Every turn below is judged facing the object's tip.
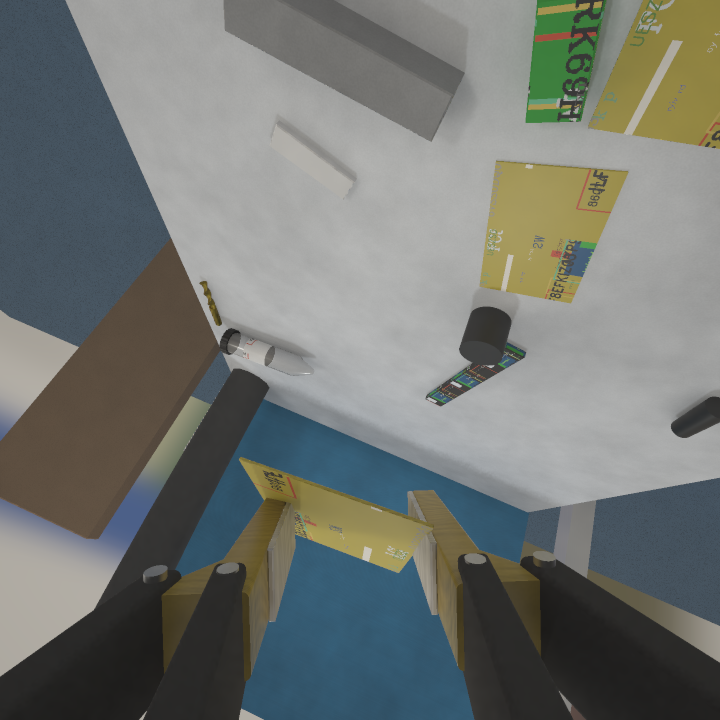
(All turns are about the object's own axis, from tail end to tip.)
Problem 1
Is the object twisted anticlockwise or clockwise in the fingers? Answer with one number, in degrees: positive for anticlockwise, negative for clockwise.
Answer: 21
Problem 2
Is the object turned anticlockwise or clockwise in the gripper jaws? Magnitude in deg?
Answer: anticlockwise, 21°
